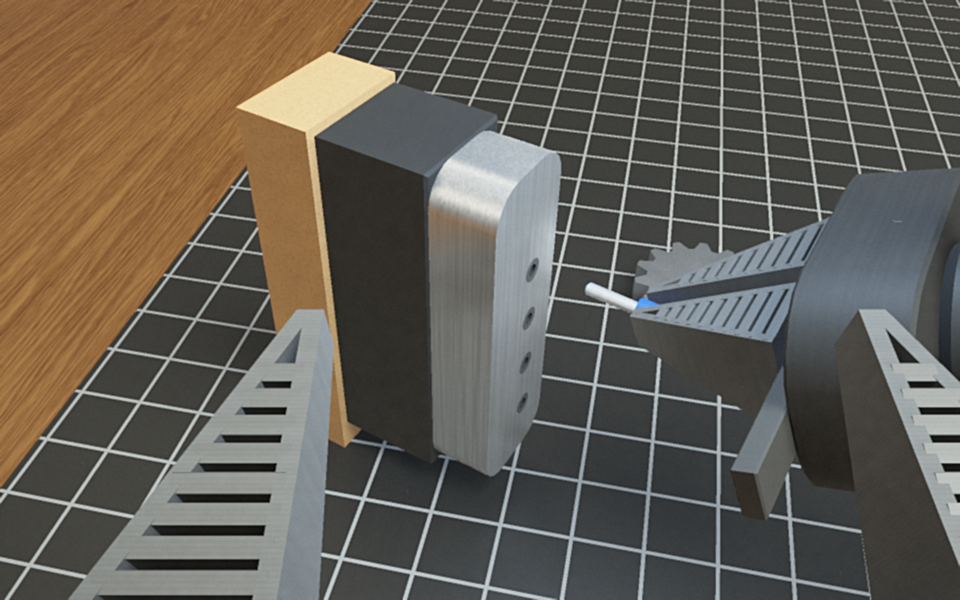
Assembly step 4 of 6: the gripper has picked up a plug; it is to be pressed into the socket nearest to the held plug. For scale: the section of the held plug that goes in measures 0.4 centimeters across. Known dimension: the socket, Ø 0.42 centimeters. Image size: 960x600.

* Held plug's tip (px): [587, 287]
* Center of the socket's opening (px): [532, 270]
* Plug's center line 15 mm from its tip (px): [629, 306]
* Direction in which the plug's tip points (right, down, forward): [-0.81, -0.37, 0.46]
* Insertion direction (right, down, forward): [-0.86, -0.35, 0.38]
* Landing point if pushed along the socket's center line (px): [537, 268]
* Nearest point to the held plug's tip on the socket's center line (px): [583, 289]
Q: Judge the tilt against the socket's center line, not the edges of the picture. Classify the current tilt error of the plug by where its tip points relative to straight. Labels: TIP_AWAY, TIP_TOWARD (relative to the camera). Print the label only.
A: TIP_AWAY
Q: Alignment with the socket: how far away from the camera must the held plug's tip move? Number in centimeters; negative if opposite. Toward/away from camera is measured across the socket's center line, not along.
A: -0.39
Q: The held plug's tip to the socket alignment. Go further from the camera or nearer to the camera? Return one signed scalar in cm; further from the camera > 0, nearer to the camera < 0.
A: -0.39
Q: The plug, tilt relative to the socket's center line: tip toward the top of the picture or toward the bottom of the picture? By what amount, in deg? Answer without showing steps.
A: Up, 2°
